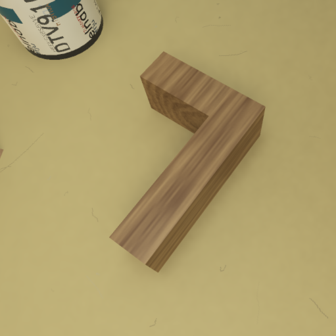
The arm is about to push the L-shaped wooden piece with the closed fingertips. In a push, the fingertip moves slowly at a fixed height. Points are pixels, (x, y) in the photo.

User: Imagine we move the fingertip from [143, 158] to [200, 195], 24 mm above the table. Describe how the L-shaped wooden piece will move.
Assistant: It slides, and turns counterclockwise by about 30° (seen from above).
